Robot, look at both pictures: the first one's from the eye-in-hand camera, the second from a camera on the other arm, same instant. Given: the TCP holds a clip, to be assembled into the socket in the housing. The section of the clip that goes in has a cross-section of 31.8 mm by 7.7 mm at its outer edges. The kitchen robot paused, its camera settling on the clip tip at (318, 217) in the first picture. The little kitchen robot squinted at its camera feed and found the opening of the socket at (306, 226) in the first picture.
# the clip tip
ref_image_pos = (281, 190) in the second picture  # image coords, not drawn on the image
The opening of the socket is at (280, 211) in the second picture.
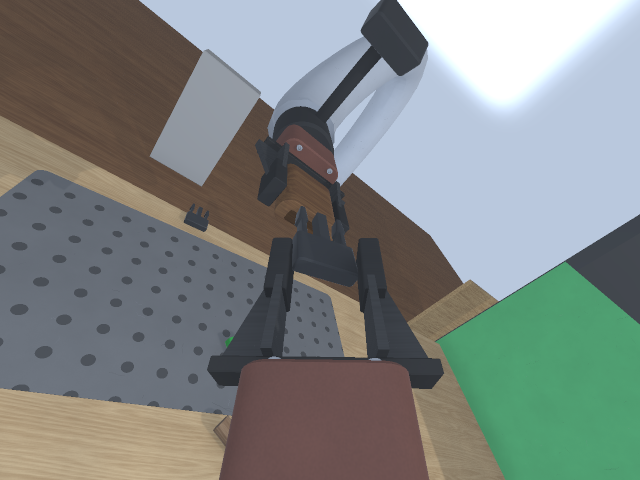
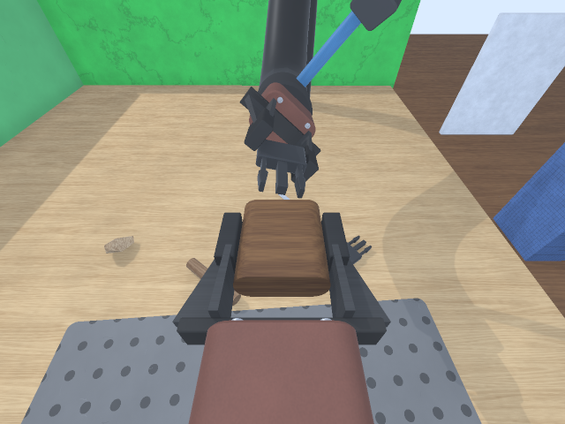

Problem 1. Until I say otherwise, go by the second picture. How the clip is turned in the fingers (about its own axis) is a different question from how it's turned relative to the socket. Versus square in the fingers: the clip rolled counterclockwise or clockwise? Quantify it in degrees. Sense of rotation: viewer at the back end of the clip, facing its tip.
Clockwise, 28 degrees

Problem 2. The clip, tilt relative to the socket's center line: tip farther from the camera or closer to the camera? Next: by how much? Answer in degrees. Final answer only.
Farther, 1 degree

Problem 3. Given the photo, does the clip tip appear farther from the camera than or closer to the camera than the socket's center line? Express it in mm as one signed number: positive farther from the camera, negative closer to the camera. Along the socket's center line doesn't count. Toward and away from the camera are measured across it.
-13.1

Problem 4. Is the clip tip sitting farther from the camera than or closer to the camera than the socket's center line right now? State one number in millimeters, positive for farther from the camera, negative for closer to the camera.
-13.1

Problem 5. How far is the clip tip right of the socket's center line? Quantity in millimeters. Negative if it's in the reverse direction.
+0.8

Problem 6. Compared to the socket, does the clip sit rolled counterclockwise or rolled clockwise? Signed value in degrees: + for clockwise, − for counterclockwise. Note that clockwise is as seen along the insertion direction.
-13
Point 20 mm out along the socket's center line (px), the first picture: (307, 245)
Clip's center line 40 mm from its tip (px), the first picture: (325, 260)
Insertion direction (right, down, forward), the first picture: [-0.07, -0.63, 0.77]
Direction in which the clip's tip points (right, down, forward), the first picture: [-0.09, -0.63, 0.77]
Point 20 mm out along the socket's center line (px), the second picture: (280, 191)
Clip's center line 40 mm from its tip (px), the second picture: (281, 155)
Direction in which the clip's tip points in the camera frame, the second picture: [0.01, 0.71, -0.70]
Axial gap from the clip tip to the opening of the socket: 5.7 mm
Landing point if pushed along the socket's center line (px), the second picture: (281, 196)
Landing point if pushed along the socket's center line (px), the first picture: (318, 212)

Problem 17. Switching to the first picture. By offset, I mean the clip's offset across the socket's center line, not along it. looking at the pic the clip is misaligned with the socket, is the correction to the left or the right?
to the left

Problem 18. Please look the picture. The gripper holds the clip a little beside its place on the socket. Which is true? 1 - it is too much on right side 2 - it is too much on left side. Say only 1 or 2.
1
